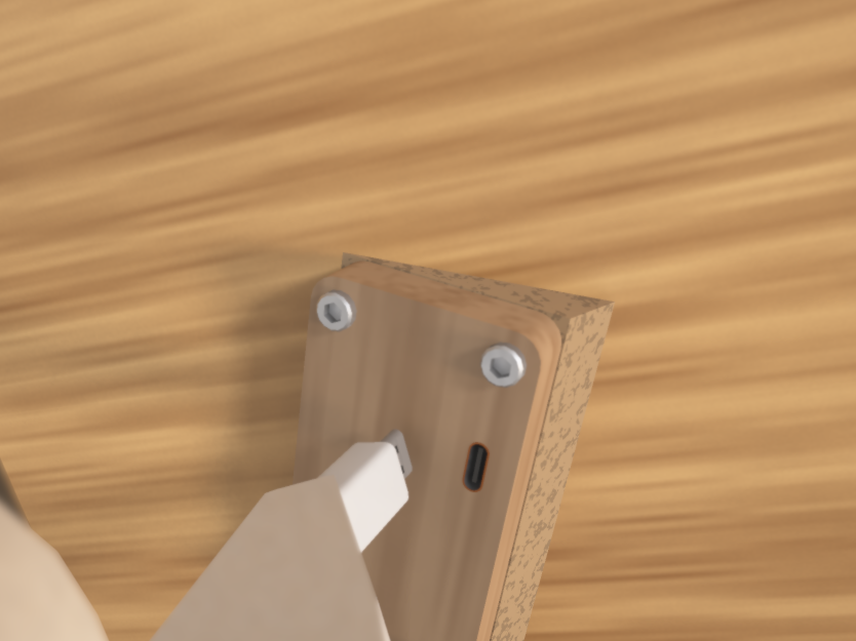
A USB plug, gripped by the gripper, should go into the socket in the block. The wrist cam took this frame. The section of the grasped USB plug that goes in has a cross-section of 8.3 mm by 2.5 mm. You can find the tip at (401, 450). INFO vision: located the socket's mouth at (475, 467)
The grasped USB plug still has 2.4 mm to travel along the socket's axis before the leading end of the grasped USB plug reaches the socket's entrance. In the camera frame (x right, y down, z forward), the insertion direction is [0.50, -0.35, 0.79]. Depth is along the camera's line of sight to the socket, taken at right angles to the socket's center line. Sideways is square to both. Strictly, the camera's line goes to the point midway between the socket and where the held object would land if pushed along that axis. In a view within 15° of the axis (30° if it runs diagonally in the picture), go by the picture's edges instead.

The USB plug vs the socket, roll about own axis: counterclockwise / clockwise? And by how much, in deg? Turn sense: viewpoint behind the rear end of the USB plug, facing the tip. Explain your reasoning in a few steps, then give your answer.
Across its tip, its midline runs from (395, 428) to (408, 472)
Matched to the socket, that would run from (404, 430) to (399, 470)
So it's rolled about 24° counterclockwise
Final answer: counterclockwise, 24 degrees

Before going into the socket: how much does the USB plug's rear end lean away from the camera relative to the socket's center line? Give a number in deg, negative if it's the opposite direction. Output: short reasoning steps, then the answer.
If it were straight, the USB plug would be seen about 37° from end-on
It's seen about 40° from end-on
Its rear end leans 40 - 37 = 3° farther from the camera, so its tip points closer to the camera
Final answer: 3

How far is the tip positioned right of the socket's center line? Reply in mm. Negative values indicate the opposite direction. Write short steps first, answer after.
Tip at (401, 450), socket at (475, 467)
Gap along the axis ≈ 2.4 mm
Pushed straight in, it lands at (408, 444)
Its miss has a component of 64.3 px left
Scale that way ≈ 6.11 px/mm
Offset = 64.3 / 6.11 = 10.5 mm
Final answer: -10.5
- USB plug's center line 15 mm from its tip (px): (357, 496)
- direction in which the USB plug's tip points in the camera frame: [0.52, -0.40, 0.76]
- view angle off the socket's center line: 35 degrees
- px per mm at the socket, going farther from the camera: 5.1
